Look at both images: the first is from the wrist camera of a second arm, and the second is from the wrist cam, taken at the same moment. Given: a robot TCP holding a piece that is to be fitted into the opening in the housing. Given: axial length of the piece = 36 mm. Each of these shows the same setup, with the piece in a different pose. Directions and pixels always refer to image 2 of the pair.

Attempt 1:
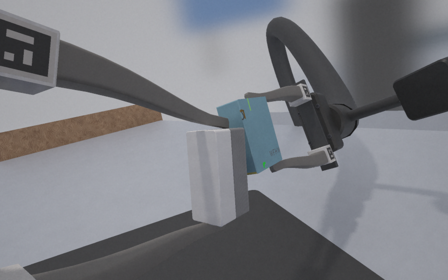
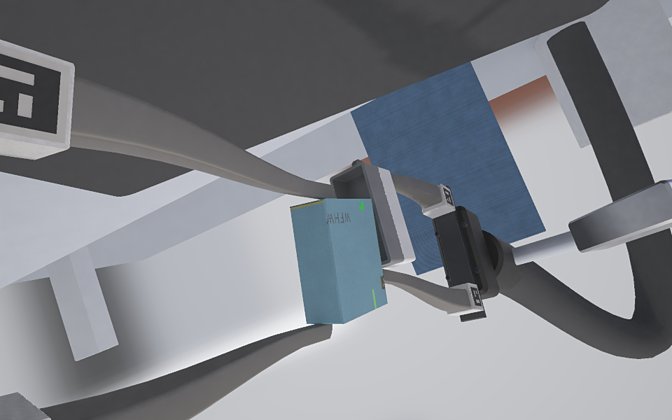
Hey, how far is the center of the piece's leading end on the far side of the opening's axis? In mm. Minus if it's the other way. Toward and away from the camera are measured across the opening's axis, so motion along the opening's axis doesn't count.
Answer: -6.7
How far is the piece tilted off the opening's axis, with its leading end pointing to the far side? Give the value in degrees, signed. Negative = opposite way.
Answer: 2
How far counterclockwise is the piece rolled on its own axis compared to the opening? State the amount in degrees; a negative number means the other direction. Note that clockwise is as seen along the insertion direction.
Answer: -11
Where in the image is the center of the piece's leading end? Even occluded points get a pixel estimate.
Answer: x=363, y=252
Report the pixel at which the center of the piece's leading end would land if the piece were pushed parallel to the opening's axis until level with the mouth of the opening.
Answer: x=369, y=252
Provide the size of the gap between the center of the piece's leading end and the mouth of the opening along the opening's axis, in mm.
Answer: 5.4 mm

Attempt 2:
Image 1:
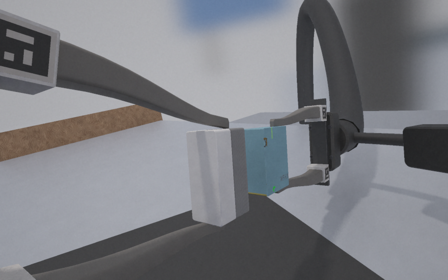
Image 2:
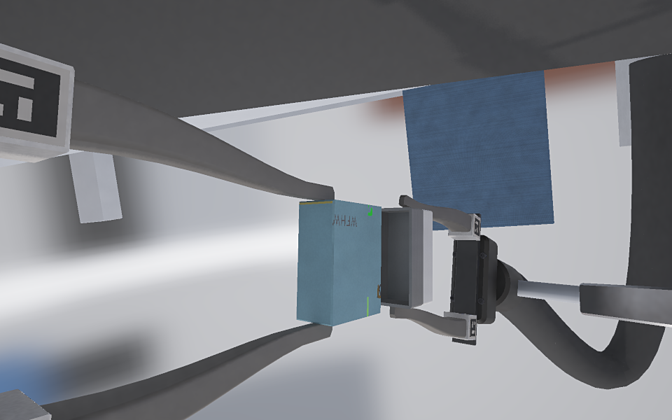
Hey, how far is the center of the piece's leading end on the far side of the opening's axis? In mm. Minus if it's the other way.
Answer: 0.0
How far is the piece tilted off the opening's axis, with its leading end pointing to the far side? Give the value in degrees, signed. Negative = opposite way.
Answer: 0
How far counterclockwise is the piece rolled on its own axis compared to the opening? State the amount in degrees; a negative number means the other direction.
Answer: 0
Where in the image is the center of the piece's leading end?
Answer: x=364, y=258
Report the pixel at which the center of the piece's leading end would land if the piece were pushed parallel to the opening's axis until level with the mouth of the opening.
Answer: x=392, y=256
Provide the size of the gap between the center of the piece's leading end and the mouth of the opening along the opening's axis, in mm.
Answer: 26.9 mm
